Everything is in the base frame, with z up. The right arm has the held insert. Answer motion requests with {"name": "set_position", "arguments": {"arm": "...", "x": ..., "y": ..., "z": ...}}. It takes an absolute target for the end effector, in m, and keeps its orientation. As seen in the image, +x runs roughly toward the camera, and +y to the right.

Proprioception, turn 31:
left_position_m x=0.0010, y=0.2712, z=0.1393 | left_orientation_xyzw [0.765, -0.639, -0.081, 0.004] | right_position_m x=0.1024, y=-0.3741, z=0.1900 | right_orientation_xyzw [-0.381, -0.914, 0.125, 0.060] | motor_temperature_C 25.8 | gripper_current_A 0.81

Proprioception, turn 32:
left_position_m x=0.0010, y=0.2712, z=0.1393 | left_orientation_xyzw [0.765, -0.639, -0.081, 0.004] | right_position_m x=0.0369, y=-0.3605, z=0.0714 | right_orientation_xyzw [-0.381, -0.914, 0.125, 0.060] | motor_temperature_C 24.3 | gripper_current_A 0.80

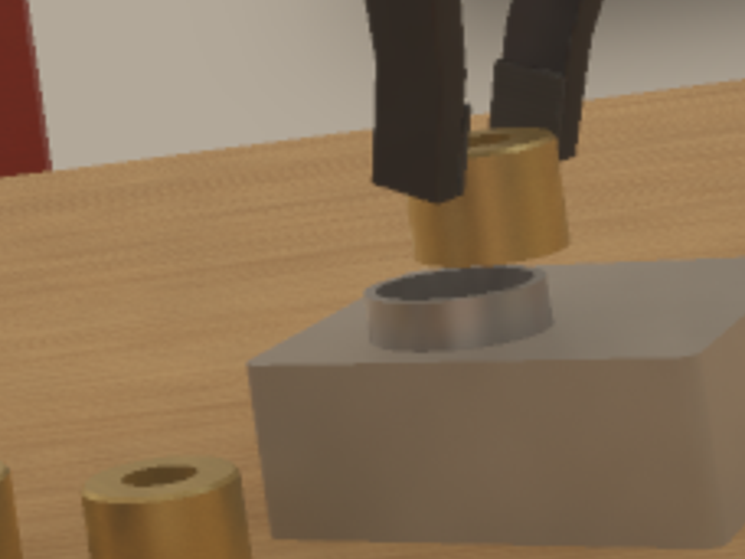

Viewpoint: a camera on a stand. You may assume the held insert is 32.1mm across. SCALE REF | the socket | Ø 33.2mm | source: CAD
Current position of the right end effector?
x=0.0369, y=-0.3605, z=0.0714

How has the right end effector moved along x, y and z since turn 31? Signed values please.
x=-0.0655, y=0.0136, z=-0.1186
